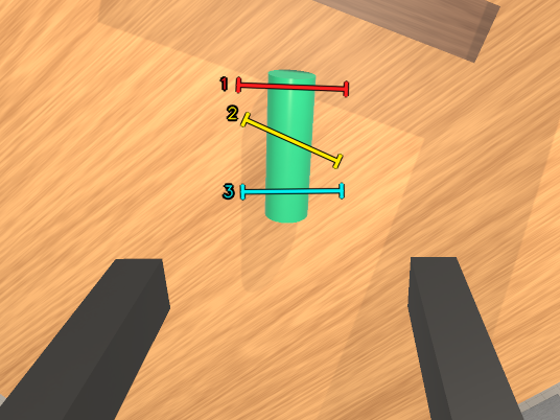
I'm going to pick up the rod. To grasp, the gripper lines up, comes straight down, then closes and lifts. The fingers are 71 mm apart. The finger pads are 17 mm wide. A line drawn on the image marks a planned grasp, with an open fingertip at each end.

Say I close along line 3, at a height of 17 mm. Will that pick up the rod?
Yes.
